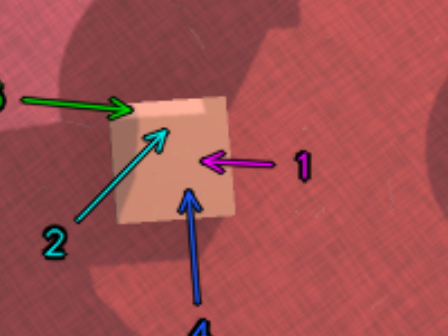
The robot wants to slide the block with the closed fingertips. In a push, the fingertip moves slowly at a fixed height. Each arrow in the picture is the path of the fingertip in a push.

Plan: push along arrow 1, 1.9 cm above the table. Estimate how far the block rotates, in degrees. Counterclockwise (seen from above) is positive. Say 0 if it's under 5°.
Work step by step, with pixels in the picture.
The push goes from (272, 164) to (204, 161).
In the picture, it goes mostly left.
The center of mass is at (168, 162).
The push's line passes through the center of mass.
Pushing left, through the center of mass, slides it with almost no turn.
Answer: 0
